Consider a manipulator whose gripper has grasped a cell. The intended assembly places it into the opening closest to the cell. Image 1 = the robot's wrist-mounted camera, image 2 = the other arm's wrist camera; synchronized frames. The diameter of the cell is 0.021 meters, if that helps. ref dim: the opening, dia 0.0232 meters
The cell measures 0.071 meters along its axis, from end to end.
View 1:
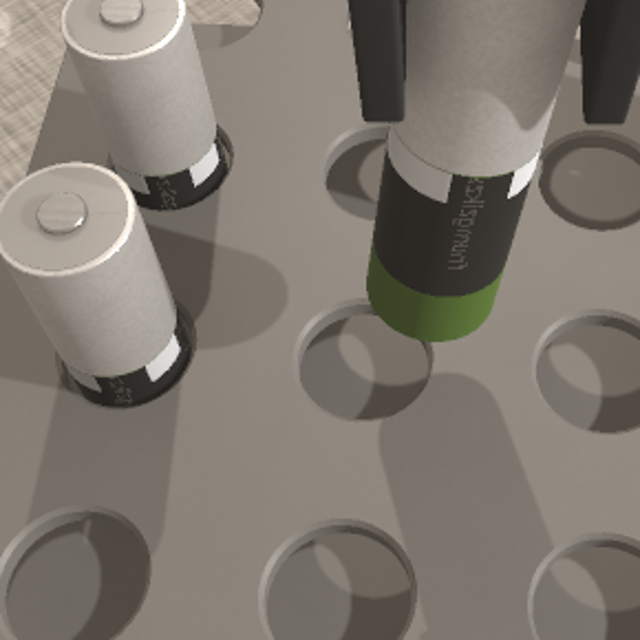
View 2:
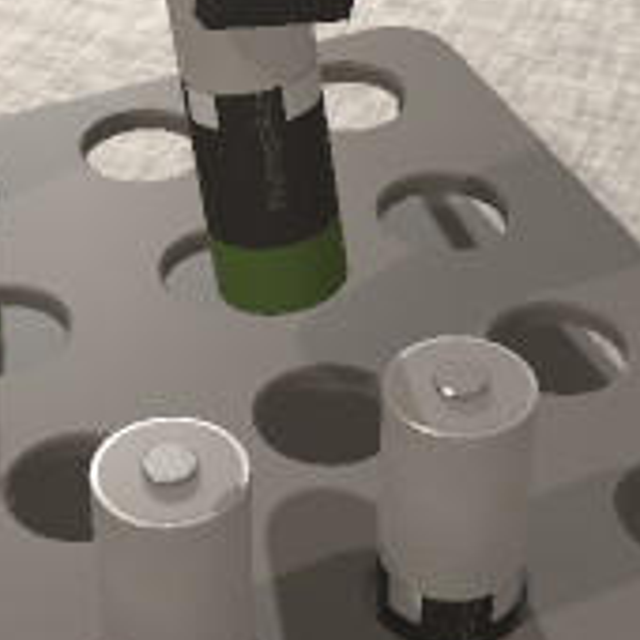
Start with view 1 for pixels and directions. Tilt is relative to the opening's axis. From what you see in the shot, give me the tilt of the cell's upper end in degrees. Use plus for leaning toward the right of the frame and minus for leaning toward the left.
8°

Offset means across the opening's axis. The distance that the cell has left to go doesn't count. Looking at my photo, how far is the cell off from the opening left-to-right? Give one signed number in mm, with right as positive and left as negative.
+12.2 mm

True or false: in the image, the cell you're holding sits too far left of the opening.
False

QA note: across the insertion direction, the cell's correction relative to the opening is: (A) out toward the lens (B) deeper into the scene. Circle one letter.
A

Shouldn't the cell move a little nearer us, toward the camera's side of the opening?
Yes

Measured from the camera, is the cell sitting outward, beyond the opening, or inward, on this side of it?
Outward

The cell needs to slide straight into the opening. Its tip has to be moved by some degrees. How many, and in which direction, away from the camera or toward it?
4 degrees, away from the camera.

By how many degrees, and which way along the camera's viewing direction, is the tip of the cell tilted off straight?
4° toward the camera

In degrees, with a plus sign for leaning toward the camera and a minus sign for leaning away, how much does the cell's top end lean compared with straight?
-4°
